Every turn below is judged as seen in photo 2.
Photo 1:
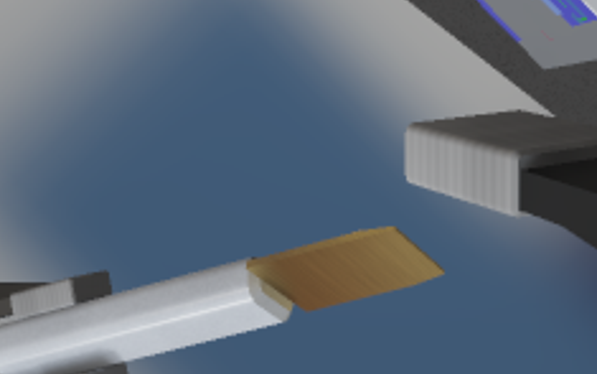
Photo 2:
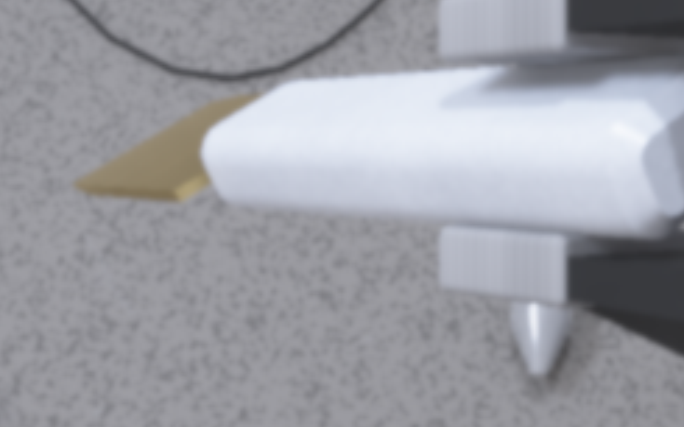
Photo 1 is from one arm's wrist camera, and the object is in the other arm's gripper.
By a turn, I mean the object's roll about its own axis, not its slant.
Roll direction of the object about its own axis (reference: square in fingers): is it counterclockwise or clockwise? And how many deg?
29° counterclockwise

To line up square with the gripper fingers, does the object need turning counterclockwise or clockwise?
clockwise
